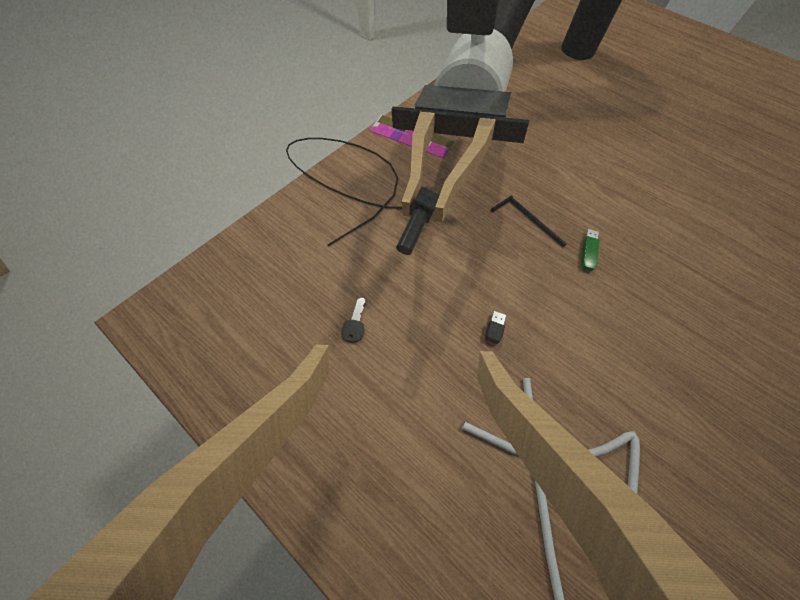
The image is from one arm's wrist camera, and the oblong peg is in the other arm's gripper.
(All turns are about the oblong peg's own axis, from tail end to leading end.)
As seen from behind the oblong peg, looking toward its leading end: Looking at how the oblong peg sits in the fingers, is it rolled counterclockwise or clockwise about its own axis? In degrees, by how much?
18 degrees counterclockwise

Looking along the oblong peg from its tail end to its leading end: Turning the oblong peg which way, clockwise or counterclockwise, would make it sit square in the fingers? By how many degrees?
18 degrees clockwise

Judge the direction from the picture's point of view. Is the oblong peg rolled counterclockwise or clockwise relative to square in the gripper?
Clockwise
